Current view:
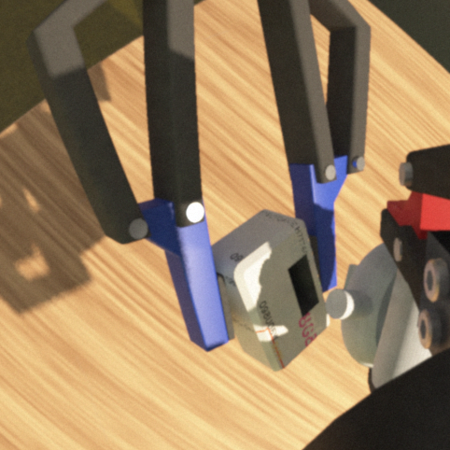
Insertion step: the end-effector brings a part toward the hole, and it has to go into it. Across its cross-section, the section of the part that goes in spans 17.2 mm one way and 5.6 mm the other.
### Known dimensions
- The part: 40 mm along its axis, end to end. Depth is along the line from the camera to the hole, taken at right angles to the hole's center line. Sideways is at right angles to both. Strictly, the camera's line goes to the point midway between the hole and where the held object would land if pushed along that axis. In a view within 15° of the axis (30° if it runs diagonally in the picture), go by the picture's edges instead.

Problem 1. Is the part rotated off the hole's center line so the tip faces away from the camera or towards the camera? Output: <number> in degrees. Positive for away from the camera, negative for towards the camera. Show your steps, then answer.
If it were straight, the part would be seen about 58° from end-on
It's seen about 49° from end-on
Its tail end leans 58 - 49 = 9° towards the camera, so its tip points away from the camera
Answer: 9
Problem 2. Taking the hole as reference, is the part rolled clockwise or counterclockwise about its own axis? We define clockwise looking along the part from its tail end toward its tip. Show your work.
Across its tip, its midline runs from x=342, y=316 to x=354, y=265
Matched to the hole, that would run from x=355, y=310 to x=341, y=270
So it's rolled about 40° clockwise
Answer: clockwise
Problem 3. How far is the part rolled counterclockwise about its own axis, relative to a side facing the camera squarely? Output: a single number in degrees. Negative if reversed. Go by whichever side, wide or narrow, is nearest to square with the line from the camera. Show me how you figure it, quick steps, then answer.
Across its tip, its midline runs from x=342, y=316 to x=354, y=265
Square to the camera, that would run from x=339, y=316 to x=357, y=266
So it's rolled about 10° counterclockwise
Answer: 10
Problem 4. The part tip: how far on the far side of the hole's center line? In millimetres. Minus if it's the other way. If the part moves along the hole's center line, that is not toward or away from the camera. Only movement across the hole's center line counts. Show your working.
Tip at x=348, y=291, hole at x=304, y=286
Gap along the axis ≈ 7.5 mm
Pushed straight in, it lands at x=330, y=283
Its miss has a component of 22.5 px away from the camera
Scale that way ≈ 1.94 px/mm
Offset = 22.5 / 1.94 = 11.6 mm
Answer: 11.6
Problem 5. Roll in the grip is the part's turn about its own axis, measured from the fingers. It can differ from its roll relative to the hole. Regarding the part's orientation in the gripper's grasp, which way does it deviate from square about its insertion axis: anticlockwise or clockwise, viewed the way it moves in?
Clockwise
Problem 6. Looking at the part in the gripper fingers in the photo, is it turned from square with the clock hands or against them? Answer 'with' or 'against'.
with
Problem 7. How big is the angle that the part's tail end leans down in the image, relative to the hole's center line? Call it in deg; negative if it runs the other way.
-1
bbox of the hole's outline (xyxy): [287, 253, 319, 318]
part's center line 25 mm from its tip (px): x=413, y=314
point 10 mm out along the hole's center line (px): x=330, y=297
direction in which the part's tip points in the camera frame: [-0.60, -0.09, 0.80]
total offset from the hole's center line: 12.3 mm
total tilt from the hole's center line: 9°
